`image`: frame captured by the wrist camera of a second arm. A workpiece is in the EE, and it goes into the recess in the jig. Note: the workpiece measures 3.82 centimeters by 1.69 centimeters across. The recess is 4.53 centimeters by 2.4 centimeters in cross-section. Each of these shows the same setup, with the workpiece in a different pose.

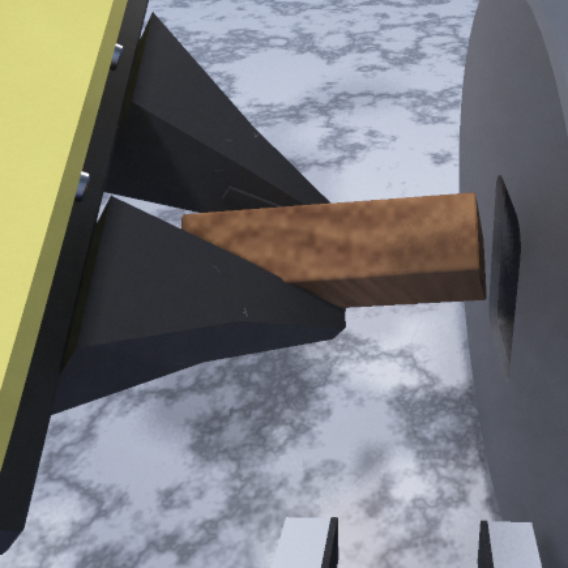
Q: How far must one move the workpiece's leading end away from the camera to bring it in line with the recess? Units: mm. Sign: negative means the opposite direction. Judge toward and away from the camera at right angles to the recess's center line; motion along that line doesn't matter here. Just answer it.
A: 5.9

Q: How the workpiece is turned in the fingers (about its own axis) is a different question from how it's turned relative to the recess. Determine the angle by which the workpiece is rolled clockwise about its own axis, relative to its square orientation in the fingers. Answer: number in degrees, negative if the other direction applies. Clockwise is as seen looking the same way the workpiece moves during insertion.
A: 23.8

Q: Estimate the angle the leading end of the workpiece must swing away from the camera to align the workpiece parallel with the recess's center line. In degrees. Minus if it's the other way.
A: 11.0

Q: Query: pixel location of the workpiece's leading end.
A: (481, 251)

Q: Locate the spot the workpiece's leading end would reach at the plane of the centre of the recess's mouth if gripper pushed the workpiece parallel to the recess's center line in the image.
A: (504, 250)

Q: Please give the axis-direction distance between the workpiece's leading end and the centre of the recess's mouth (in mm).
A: 5.5 mm

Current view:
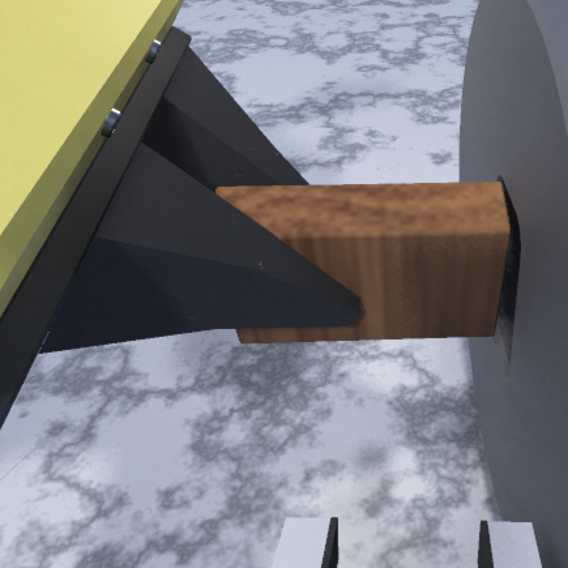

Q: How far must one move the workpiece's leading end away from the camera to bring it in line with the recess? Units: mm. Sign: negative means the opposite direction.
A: 0.4

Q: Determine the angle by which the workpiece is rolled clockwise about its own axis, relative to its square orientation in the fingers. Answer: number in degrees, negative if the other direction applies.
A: 9.9

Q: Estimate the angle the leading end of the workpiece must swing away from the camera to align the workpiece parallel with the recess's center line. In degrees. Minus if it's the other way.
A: 1.8

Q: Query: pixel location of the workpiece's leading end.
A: (498, 263)

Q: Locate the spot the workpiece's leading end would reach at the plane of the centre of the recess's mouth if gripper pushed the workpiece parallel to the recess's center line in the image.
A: (501, 263)

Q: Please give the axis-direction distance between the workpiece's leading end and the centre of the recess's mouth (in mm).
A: 0.8 mm

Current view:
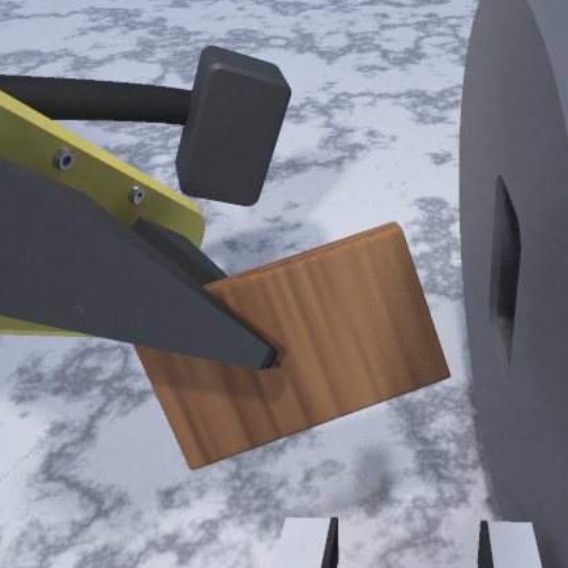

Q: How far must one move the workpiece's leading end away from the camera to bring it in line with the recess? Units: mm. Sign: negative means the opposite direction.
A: -2.0

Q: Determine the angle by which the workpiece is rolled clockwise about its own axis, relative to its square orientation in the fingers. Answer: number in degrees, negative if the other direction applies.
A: 18.7

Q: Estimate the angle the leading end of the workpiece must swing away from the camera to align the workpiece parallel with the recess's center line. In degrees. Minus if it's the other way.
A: -0.1

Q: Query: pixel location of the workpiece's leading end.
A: (422, 297)

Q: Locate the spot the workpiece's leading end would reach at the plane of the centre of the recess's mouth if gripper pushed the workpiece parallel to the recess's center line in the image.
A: (501, 291)

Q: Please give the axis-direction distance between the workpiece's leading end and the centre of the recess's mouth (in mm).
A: 19.5 mm

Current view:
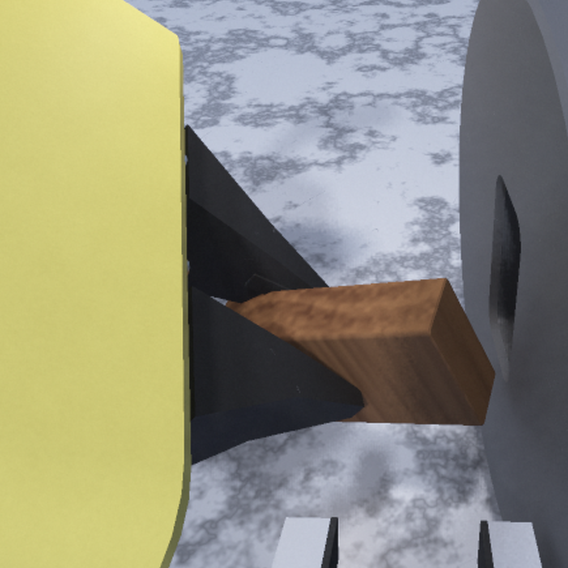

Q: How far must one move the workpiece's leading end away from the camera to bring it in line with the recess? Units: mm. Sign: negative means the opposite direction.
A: 0.7

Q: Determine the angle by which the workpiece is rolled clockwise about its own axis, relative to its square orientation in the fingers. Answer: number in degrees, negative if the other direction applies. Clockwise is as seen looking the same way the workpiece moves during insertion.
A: -8.5

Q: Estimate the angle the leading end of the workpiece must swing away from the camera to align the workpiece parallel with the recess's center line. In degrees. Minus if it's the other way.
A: 30.1

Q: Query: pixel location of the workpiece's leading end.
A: (466, 355)

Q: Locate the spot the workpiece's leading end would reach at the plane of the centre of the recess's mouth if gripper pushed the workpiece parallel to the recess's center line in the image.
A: (509, 351)

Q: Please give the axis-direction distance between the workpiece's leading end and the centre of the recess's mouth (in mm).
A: 10.4 mm

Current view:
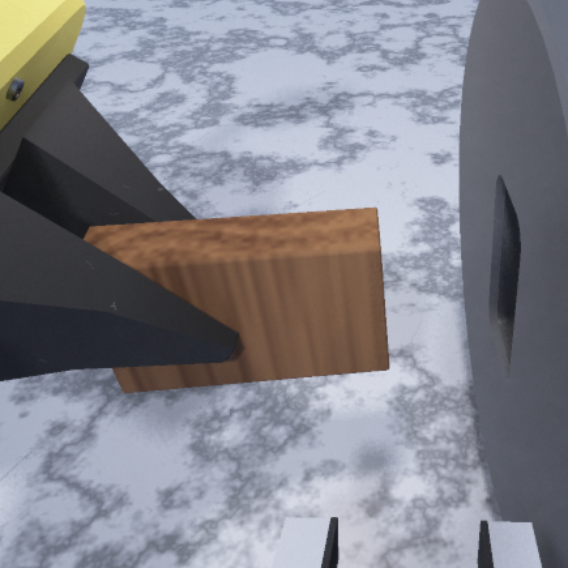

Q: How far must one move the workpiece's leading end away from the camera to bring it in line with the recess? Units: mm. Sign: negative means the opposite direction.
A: 0.0

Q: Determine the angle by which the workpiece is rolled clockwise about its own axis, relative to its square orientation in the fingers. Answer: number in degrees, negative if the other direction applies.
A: 0.0

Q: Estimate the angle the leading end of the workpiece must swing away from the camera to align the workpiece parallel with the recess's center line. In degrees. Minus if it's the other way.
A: 0.0

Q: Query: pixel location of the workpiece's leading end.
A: (383, 291)

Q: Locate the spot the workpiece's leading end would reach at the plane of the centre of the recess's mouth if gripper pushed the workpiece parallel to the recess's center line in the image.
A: (502, 282)

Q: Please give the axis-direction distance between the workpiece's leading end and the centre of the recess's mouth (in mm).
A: 28.9 mm

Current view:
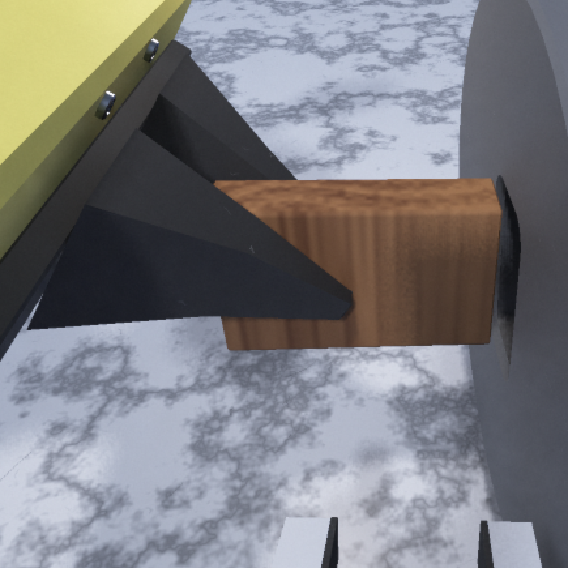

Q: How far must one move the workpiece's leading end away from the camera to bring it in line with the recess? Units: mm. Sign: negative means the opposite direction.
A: -0.2

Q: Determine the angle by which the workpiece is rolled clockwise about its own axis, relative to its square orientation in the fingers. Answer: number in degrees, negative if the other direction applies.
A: 0.1

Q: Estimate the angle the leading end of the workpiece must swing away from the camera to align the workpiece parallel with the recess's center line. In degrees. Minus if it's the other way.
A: 1.0

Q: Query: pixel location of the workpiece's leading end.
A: (491, 263)

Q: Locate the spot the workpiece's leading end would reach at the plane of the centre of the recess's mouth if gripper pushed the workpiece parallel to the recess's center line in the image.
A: (500, 262)

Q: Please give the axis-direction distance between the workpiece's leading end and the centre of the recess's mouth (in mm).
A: 2.4 mm

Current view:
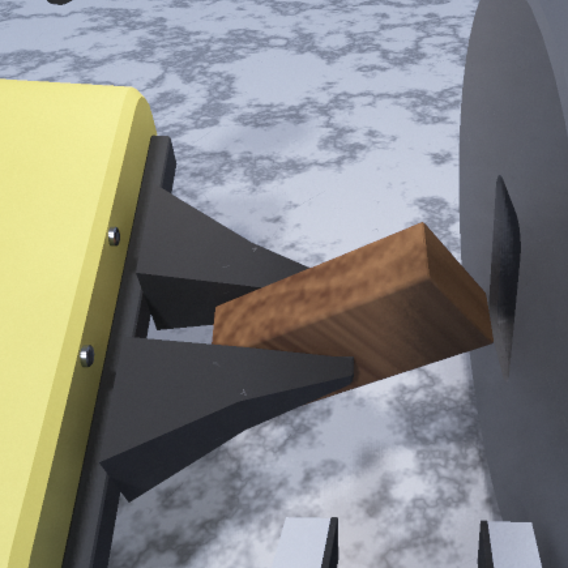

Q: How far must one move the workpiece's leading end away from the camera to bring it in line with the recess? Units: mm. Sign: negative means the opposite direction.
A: -7.4

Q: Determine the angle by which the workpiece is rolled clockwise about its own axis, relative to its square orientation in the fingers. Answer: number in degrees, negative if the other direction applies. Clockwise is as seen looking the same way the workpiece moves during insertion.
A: 0.0

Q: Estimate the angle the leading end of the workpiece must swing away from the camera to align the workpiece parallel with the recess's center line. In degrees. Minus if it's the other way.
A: 25.1

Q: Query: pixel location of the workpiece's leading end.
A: (460, 285)

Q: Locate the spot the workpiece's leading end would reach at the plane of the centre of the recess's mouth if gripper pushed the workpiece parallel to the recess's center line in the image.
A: (497, 282)

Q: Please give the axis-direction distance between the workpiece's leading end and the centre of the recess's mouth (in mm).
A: 9.3 mm

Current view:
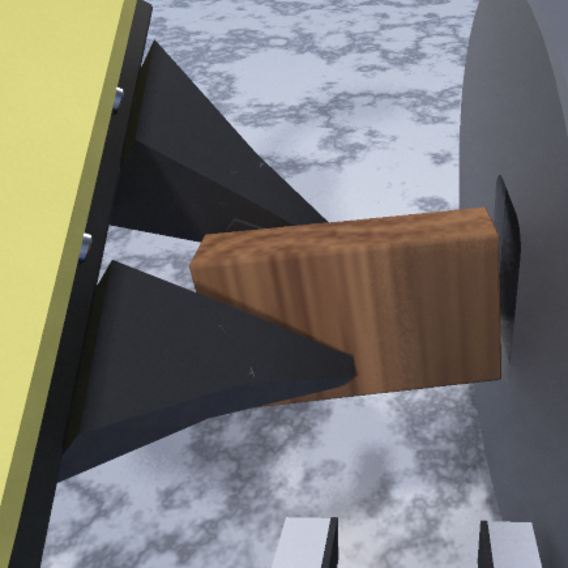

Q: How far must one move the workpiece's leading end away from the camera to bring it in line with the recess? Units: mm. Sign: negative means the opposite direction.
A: 5.6

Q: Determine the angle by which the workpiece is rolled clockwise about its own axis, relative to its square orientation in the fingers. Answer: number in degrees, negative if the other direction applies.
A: -28.8

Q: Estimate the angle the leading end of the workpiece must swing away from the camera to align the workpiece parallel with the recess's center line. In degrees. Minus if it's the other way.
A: 1.3

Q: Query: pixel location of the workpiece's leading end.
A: (493, 294)

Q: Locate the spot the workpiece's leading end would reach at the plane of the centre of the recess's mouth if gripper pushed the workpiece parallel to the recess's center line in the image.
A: (507, 293)

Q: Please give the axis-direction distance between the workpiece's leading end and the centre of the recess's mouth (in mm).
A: 3.3 mm
